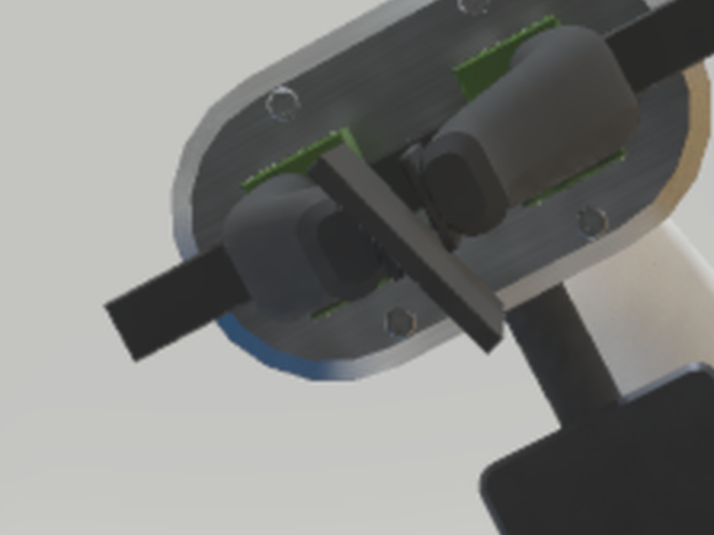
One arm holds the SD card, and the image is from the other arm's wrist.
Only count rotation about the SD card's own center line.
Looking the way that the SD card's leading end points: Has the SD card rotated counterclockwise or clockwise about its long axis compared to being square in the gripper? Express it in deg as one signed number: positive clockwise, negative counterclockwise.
16.7

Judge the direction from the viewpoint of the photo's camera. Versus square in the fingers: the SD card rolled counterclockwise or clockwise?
Counterclockwise

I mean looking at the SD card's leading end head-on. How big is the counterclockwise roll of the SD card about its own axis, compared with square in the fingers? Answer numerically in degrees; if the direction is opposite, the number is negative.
16.7
